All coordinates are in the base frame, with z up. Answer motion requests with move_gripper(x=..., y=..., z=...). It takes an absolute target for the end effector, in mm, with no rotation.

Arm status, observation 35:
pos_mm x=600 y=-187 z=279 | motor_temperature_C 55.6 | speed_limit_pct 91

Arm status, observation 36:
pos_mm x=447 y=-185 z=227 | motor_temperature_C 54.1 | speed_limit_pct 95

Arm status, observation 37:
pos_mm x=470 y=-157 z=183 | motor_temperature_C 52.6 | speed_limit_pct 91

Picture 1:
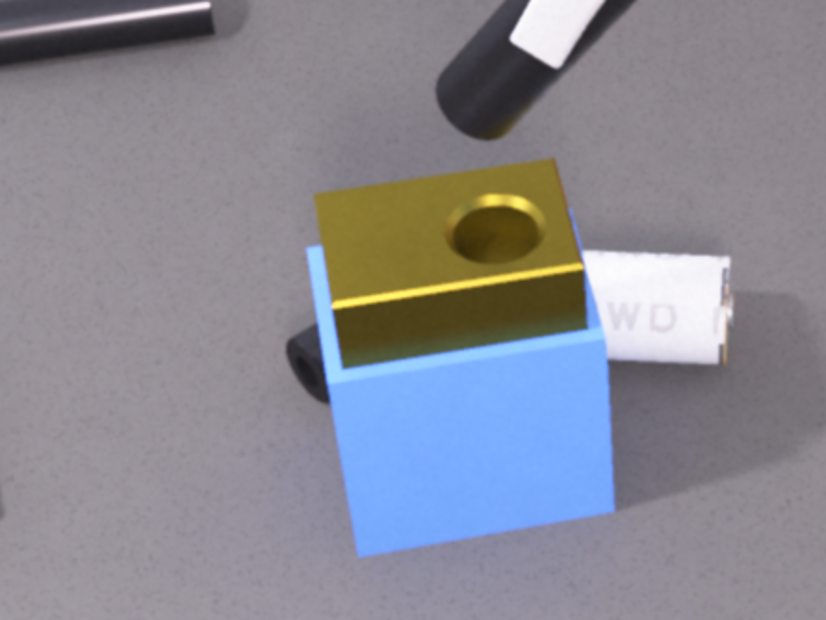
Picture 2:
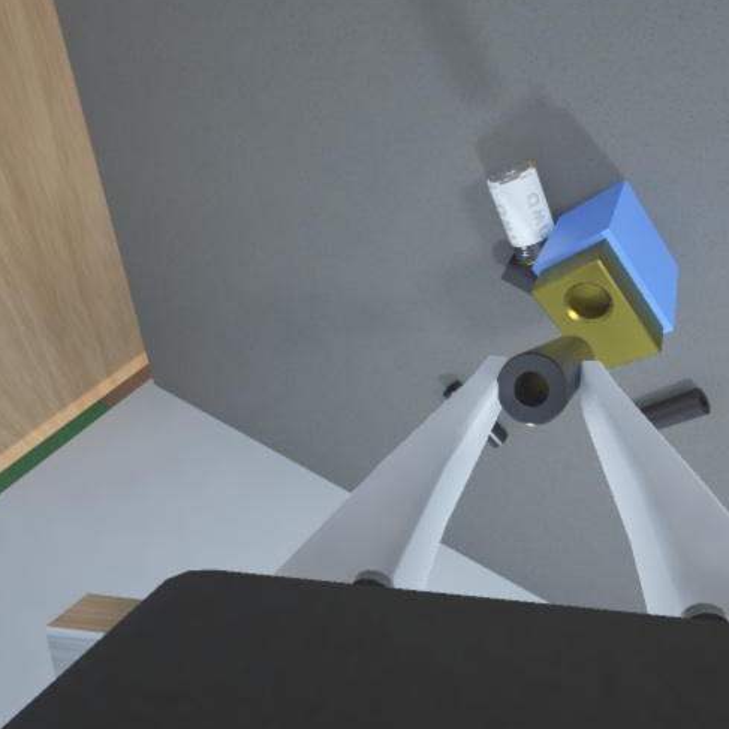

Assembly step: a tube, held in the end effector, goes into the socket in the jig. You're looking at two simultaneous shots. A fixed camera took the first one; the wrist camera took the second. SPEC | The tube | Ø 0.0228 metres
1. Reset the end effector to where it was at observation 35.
move_gripper(x=600, y=-187, z=279)

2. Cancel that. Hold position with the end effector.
move_gripper(x=470, y=-157, z=183)

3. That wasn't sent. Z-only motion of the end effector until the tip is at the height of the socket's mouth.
move_gripper(x=470, y=-157, z=140)
